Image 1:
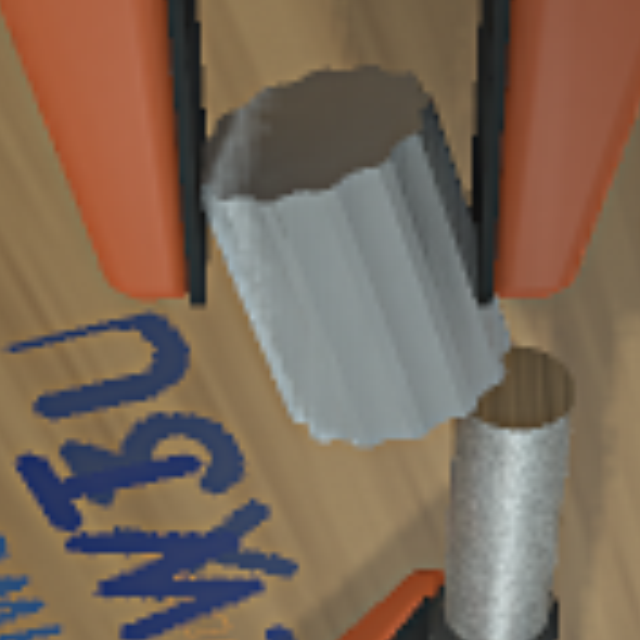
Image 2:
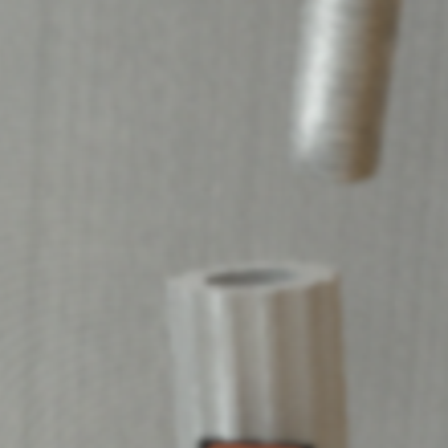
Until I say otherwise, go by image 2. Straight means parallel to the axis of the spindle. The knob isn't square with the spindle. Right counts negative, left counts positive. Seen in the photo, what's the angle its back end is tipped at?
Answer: -10°

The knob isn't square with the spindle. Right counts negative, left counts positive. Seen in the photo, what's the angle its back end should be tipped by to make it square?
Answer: 10°

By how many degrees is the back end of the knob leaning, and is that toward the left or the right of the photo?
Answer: 10°, toward the right.

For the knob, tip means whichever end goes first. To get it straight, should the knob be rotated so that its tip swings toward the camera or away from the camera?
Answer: Toward the camera

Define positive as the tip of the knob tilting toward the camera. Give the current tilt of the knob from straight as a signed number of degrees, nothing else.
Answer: -17

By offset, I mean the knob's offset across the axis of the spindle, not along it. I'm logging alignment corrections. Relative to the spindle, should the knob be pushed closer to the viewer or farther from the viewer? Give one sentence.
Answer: It should be pushed farther from the viewer.

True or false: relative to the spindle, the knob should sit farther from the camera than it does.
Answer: True

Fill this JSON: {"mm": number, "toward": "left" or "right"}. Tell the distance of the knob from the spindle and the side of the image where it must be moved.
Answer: {"mm": 5, "toward": "right"}

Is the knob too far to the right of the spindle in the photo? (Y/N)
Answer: N

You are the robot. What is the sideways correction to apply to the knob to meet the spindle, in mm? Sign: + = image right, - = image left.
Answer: +5 mm
